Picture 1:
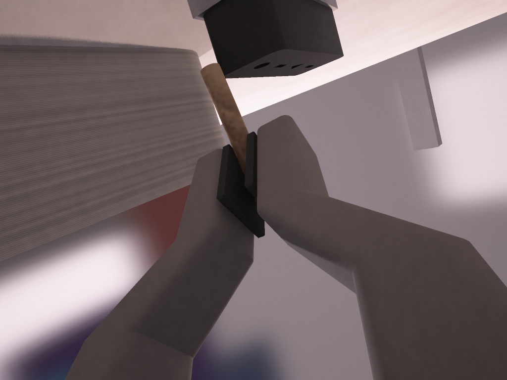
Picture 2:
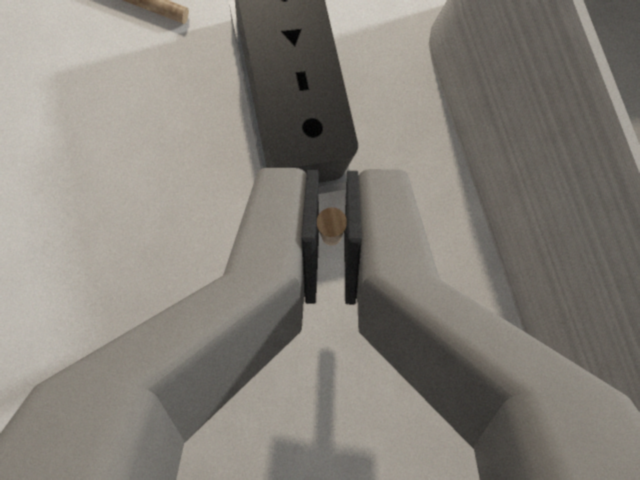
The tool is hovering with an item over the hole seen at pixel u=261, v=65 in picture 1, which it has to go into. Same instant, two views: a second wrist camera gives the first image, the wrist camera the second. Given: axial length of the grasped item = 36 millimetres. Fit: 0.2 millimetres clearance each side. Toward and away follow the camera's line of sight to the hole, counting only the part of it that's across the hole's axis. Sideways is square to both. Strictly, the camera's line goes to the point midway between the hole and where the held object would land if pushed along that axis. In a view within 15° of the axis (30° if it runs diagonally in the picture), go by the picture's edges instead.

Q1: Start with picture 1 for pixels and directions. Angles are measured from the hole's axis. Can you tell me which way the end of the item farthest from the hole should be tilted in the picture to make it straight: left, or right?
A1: Left
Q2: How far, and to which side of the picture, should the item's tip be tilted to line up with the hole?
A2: 6° to the right
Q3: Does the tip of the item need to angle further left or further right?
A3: Further right
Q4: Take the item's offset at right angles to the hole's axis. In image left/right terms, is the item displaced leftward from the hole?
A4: Yes
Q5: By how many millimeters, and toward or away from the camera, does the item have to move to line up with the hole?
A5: 26 mm away from the camera.
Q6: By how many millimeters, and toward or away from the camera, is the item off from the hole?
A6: 26 mm toward the camera.
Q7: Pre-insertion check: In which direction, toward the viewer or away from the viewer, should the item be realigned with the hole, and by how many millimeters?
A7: Away from the viewer, 26 mm
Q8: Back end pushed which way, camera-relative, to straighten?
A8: Away from the camera.
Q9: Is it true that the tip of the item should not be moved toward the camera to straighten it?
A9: No
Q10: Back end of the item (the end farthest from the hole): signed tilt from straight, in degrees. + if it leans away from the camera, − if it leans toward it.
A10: -9°
